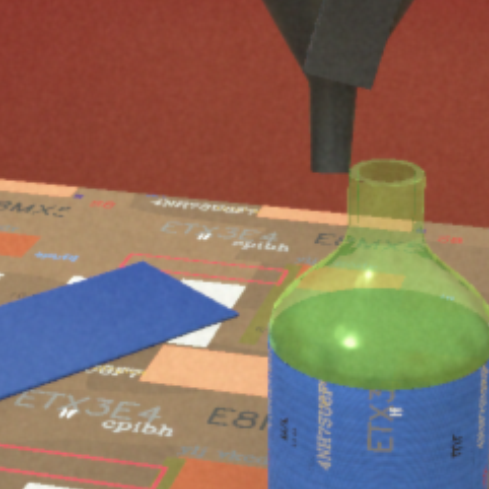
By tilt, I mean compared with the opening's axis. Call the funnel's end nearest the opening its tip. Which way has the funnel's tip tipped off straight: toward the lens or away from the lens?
Toward the lens, by 14.7°.
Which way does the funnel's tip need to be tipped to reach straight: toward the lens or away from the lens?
Away from the lens, by 14.7°.
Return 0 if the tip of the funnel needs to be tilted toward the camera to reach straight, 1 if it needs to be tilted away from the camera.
1
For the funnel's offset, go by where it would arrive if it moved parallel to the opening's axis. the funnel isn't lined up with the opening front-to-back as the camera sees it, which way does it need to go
back, away from the camera
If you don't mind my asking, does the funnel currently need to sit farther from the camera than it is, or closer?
farther
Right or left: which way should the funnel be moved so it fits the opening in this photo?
right
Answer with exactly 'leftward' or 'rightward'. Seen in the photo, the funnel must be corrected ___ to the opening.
rightward
